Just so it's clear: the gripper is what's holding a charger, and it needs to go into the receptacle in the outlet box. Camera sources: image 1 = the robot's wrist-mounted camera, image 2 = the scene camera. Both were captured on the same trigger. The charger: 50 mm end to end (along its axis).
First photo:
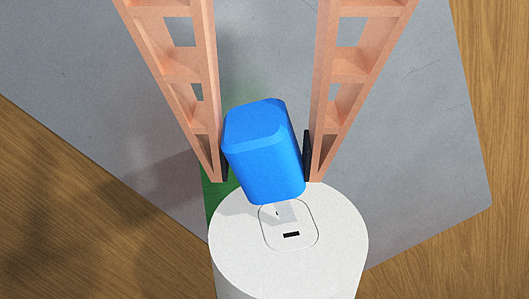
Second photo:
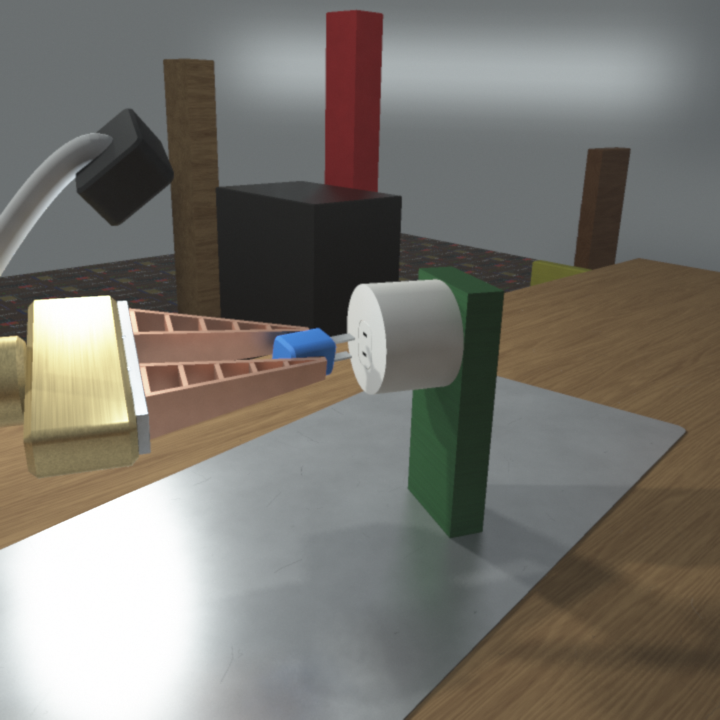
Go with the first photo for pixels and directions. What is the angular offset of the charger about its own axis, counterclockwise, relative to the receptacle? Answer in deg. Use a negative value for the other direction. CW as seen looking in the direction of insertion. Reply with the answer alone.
-13
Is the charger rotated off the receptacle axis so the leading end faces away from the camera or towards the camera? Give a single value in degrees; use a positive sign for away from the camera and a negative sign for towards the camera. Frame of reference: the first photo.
+5
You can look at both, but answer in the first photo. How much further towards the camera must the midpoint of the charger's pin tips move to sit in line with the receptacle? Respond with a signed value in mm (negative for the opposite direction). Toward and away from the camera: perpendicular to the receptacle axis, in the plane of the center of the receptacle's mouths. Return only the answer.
0.0
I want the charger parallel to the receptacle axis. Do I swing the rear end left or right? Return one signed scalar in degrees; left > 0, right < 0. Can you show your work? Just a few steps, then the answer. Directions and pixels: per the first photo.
Leading end at (289,209)
50 mm back along its center line: (251,120)
If it were straight, that would be at (295,109)
The difference has a component of 42.1 px left
At about 2.99 px/mm, that's 42.1 / 2.99 = 14.1 mm
Its rear end leans asin(14.1 / 50) = 16° that way, so its leading end points right
Final answer: -16
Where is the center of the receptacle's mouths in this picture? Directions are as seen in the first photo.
(287,222)
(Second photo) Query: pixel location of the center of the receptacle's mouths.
(364,344)
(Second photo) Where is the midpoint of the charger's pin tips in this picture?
(351,345)
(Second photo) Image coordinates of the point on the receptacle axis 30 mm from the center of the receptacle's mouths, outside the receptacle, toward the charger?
(318,348)
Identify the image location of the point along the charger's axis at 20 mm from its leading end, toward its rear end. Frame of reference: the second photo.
(324,351)
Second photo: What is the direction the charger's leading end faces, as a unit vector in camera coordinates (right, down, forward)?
[0.79, -0.18, 0.59]
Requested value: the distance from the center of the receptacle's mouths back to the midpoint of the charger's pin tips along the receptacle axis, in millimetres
8.9
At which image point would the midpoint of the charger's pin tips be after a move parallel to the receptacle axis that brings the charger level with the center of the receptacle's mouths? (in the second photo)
(364,344)
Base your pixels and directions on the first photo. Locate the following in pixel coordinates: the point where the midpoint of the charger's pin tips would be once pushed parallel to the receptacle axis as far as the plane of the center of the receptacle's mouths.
(288,222)
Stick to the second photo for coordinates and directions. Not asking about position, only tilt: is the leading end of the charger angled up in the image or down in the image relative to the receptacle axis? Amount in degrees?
6 degrees up
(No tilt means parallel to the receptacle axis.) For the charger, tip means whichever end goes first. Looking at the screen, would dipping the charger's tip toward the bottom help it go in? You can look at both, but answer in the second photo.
Yes
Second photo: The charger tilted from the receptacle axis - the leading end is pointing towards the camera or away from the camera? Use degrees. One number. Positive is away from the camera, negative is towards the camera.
+16
